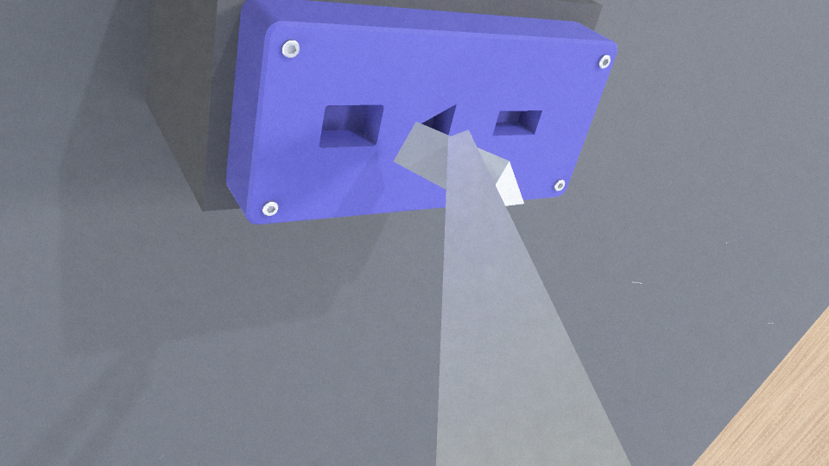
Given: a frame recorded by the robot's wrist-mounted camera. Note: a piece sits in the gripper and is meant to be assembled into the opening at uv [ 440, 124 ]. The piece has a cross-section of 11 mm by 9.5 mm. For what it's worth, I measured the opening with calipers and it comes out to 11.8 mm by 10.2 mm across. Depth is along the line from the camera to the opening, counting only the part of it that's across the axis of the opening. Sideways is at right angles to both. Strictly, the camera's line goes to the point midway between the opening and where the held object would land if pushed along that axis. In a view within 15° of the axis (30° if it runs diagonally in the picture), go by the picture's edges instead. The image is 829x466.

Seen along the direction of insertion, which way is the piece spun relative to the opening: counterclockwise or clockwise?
It's spun counterclockwise.
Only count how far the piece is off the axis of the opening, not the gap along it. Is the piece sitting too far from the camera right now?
No
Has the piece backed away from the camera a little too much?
No
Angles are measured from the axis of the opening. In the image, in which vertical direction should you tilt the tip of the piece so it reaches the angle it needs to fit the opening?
Up
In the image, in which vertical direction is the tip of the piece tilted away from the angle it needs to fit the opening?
Down
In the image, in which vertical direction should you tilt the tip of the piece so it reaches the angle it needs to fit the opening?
Up
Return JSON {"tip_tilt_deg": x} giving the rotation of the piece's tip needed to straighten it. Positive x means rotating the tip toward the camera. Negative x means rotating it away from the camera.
{"tip_tilt_deg": 7.5}
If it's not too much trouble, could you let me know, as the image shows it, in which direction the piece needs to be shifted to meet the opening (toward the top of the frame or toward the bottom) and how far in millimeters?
Toward the top of the frame, 8.7 mm
